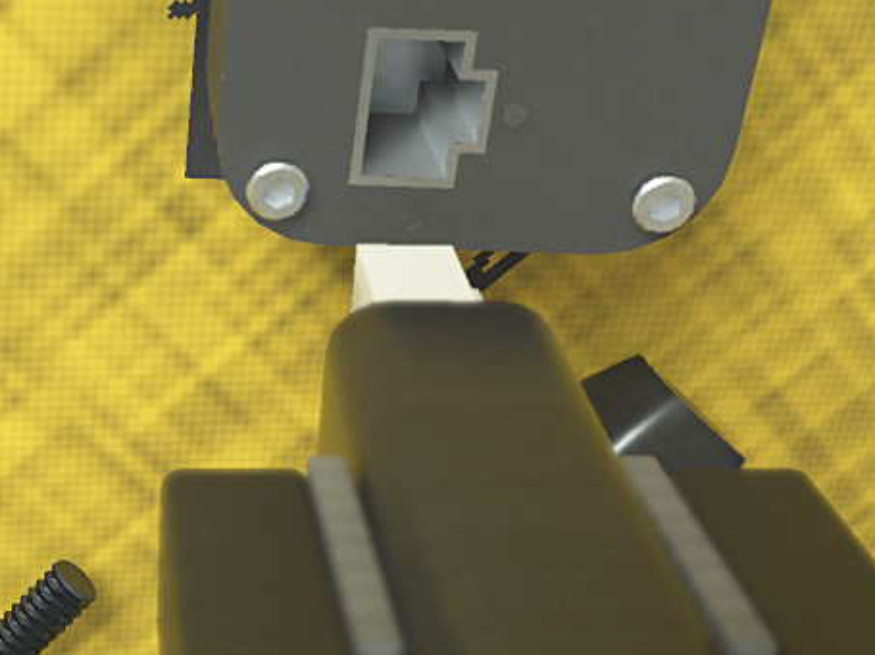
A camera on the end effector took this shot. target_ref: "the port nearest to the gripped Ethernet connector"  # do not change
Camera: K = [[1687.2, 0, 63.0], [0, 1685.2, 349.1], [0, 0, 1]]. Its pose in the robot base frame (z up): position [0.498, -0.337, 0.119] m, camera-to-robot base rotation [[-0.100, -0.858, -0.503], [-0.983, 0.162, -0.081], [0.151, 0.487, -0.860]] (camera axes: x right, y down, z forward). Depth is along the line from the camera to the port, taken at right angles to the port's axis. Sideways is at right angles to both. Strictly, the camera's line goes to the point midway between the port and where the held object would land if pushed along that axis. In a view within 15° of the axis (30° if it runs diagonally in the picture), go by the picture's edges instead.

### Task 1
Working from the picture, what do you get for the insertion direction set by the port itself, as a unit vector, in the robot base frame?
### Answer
[-0.02, -0.16, -0.99]

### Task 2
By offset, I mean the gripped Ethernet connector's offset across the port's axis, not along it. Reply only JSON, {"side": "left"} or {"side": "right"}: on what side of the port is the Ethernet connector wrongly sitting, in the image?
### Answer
{"side": "left"}

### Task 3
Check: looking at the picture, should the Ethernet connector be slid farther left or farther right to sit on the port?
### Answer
Farther right

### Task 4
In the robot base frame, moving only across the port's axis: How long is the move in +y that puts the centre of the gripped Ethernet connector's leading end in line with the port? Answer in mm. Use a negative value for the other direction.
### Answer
-5.5

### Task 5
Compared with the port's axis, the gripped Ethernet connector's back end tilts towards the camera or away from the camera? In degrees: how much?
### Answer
2° towards

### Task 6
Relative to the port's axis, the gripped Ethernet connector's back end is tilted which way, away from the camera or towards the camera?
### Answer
towards

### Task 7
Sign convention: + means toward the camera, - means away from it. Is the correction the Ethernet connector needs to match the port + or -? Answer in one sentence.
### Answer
The correction is +.

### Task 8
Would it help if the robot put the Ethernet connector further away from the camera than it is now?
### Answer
No

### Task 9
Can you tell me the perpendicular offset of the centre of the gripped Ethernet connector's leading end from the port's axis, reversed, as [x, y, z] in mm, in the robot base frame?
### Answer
[4.9, -5.5, 0.8]

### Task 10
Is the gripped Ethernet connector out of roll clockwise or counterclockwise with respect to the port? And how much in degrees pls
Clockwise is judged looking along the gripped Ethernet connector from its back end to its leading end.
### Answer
2° counterclockwise

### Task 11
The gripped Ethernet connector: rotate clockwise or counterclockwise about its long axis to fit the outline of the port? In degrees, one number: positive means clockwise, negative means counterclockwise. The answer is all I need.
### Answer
2
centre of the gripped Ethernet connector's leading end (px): (396, 318)
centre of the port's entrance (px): (411, 109)
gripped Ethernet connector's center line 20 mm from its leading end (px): (444, 461)
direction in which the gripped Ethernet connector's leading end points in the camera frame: [0.03, -0.45, 0.89]
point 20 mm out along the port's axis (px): (456, 208)
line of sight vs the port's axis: 24°
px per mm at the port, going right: 12.3
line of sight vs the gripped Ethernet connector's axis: 27°
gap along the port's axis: 27.2 mm
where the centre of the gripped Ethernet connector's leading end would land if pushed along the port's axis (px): (346, 169)
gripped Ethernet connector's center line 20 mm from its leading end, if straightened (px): (447, 472)
